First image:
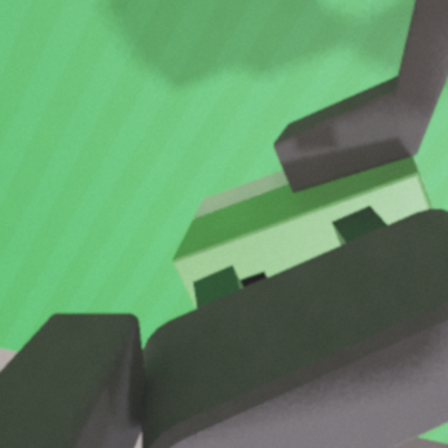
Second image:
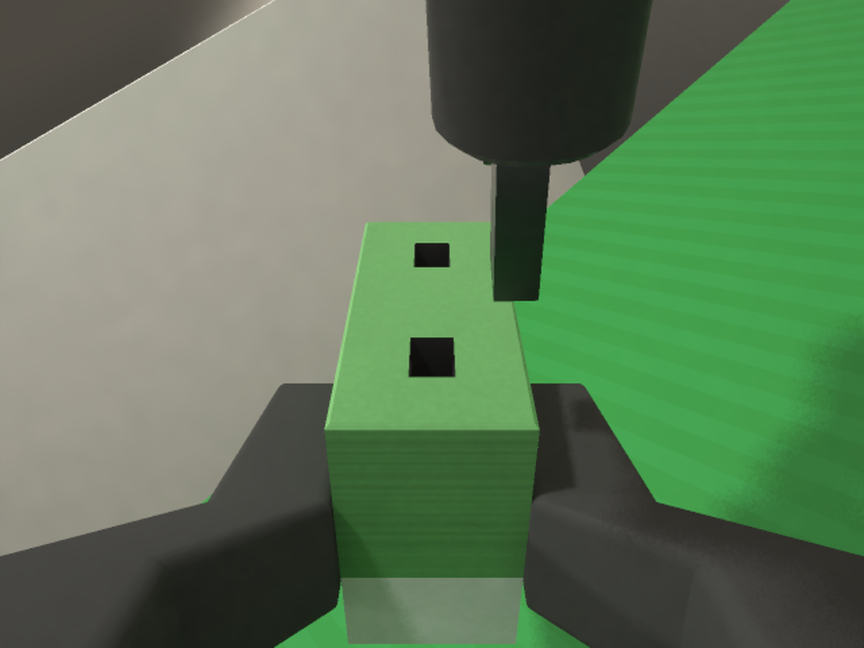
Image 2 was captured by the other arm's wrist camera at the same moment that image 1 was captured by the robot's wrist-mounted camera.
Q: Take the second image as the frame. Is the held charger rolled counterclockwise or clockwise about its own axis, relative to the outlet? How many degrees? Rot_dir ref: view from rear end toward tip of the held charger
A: 1° clockwise
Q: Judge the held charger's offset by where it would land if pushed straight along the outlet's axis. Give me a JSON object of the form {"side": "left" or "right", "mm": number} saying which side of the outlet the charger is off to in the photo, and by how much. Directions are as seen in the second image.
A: {"side": "right", "mm": 7.6}
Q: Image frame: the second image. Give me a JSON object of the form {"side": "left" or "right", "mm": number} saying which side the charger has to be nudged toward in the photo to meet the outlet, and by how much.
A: {"side": "left", "mm": 7.6}
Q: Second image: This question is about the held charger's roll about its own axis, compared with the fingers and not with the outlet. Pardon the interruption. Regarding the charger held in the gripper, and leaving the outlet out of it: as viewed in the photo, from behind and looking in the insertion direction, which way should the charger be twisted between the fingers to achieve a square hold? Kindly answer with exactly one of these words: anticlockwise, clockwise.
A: clockwise
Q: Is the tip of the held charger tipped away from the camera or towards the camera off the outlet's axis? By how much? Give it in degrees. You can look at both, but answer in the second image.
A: 14° away
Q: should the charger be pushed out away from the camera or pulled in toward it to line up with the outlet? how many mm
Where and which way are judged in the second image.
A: pulled in toward the camera, 1.2 mm
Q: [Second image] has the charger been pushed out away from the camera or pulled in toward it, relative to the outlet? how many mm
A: pushed out away from the camera, 1.2 mm
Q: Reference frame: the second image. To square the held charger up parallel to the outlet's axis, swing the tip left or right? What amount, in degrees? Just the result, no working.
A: 2° left
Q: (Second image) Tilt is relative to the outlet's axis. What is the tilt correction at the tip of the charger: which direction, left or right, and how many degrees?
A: Left, 2°
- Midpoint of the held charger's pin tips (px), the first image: [286, 253]
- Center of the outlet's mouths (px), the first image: [312, 267]
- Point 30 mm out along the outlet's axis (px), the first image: [304, 363]
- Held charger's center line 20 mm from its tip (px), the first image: [313, 309]
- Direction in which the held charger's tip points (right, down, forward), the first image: [-0.23, -0.32, 0.92]
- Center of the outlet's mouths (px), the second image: [431, 299]
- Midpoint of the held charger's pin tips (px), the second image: [505, 209]
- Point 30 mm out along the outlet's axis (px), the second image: [431, 2]
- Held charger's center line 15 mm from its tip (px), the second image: [510, 70]
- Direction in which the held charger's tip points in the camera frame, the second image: [0.05, 0.69, 0.72]
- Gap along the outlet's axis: 10.3 mm
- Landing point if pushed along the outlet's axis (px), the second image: [500, 295]
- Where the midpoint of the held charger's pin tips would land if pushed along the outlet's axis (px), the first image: [290, 228]
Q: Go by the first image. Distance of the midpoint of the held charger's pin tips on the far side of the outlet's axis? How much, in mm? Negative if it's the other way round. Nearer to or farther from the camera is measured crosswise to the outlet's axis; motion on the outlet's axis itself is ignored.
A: -6.4
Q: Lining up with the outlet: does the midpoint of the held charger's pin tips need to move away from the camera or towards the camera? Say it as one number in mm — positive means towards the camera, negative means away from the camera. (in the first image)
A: -6.4
